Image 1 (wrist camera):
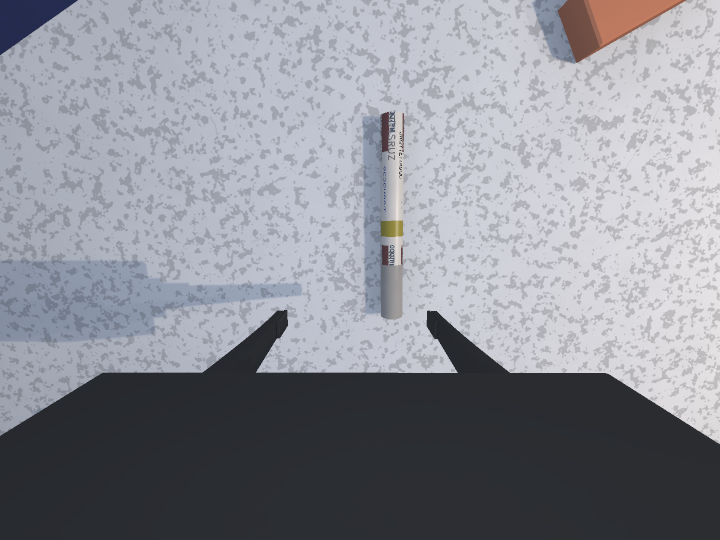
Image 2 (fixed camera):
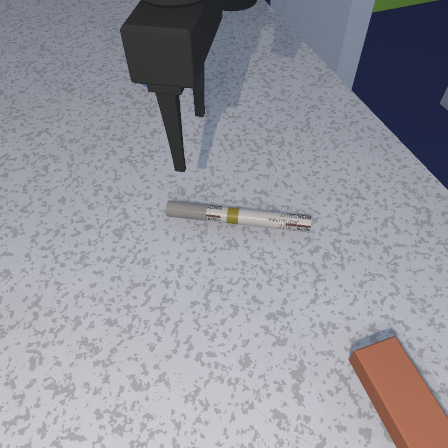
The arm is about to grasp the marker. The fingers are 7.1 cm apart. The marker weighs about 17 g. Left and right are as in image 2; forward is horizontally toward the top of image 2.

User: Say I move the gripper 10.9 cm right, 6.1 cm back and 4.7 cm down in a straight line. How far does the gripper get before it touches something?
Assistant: All the way
